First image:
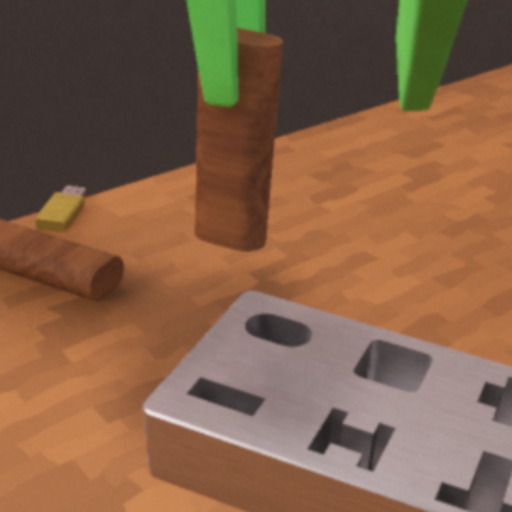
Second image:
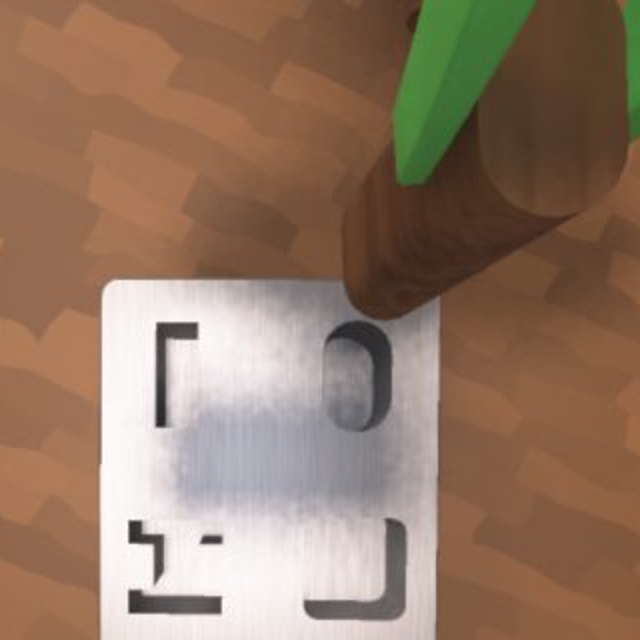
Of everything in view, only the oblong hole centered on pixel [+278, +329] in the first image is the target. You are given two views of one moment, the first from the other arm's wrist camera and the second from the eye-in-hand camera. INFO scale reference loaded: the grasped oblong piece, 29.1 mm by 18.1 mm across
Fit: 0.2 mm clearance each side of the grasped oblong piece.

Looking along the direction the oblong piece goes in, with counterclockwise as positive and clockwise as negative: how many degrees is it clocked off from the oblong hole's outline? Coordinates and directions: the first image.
3°
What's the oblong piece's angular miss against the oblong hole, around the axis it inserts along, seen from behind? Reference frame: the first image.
3 degrees counterclockwise
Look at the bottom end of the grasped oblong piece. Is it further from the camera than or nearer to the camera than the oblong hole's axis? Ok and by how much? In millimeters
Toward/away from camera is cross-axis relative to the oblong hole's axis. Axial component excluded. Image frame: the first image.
Further, 9.1 mm
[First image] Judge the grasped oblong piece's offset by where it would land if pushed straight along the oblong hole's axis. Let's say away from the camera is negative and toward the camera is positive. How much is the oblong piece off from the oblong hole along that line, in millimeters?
-9.1 mm
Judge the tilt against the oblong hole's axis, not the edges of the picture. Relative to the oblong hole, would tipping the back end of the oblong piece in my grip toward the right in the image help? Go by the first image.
No
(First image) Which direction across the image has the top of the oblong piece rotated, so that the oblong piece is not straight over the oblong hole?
Right
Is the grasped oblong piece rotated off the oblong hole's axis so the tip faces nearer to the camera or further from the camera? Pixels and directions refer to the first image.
Nearer
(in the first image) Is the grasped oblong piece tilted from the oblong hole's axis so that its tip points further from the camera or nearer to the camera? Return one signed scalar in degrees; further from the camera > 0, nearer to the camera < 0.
-3
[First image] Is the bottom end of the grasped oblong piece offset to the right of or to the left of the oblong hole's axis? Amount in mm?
Left, 20.2 mm
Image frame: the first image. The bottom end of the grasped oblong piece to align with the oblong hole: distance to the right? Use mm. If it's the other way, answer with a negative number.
+20.2
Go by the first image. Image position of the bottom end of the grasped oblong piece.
(230, 237)
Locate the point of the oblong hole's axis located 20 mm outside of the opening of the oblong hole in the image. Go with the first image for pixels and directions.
(280, 289)
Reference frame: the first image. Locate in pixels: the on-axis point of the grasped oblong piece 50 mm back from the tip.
(237, 108)
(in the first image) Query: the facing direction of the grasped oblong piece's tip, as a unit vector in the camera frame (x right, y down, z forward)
[-0.11, 0.78, 0.62]
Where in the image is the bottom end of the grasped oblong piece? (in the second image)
(383, 252)
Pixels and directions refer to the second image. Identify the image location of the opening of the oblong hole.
(357, 376)
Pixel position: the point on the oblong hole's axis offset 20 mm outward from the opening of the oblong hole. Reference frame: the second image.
(370, 366)
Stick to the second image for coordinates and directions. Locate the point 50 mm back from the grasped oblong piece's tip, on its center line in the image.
(473, 167)
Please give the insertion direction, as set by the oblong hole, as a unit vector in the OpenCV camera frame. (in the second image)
[0.02, -0.02, 1.00]
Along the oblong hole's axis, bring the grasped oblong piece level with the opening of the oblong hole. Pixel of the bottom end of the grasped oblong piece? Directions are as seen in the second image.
(356, 292)
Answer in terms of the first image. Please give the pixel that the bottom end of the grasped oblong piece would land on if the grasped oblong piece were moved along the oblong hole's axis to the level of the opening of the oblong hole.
(230, 315)
